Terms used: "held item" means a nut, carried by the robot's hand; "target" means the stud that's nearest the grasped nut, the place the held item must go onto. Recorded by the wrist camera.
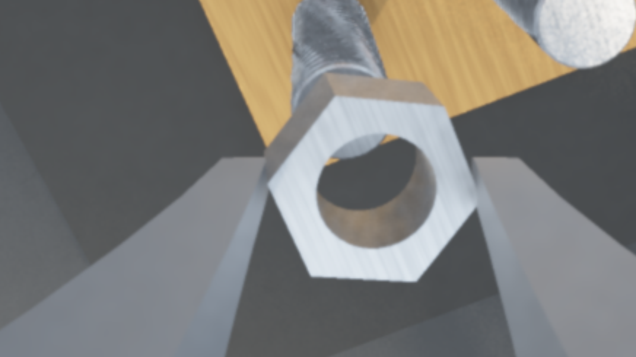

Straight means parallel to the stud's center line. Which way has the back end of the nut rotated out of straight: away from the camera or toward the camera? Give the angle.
Toward the camera, 3°
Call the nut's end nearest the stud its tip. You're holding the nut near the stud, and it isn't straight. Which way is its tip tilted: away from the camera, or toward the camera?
away
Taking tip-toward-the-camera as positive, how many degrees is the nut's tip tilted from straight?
-3 degrees
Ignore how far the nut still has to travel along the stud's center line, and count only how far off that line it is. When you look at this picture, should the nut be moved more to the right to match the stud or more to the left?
left
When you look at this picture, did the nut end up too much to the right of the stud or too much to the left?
right
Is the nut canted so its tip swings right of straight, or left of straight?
Left
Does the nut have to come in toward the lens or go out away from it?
in
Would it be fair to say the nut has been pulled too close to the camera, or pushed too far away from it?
pushed
